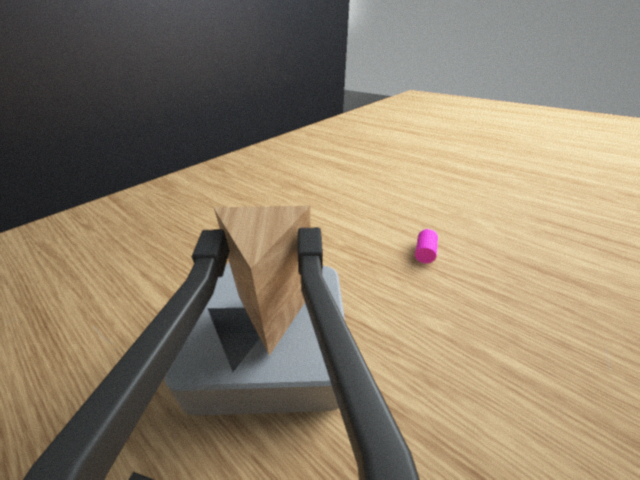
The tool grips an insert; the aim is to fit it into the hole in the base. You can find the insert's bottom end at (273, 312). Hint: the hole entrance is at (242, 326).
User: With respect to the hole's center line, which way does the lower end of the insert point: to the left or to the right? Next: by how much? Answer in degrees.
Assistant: 1° right
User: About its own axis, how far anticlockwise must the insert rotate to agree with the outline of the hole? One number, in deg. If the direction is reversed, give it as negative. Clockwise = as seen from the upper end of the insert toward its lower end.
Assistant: 0
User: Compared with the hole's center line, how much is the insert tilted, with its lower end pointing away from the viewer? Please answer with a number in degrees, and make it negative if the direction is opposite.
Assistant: +4
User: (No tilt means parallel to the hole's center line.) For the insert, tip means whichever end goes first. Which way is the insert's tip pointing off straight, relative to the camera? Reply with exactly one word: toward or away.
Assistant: away
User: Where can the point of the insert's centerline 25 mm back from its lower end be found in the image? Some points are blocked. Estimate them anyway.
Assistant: (268, 282)
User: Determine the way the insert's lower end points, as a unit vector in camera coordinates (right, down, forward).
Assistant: [0.00, 0.75, 0.66]
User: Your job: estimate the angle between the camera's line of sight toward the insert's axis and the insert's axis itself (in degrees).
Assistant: 34
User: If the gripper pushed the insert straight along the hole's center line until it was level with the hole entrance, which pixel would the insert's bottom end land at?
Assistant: (273, 317)
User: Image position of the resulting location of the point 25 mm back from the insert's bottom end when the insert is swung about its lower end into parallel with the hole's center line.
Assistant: (268, 279)
